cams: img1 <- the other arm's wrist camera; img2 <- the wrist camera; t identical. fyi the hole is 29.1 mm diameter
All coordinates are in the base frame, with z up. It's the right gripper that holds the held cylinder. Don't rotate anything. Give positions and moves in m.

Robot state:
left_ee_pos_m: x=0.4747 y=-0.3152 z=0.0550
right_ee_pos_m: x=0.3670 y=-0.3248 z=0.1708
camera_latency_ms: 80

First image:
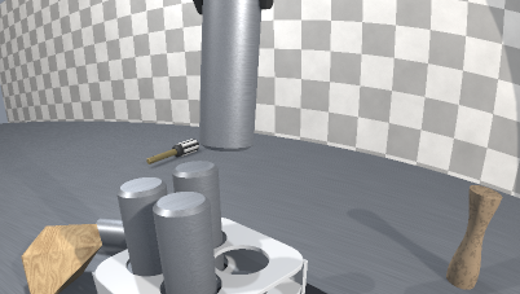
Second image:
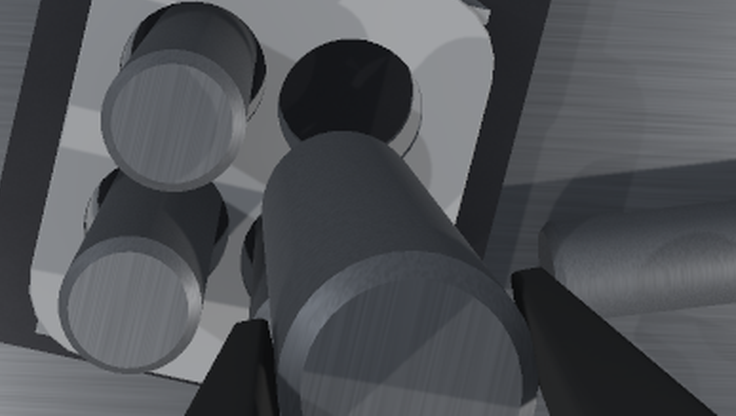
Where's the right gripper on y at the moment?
-0.3248
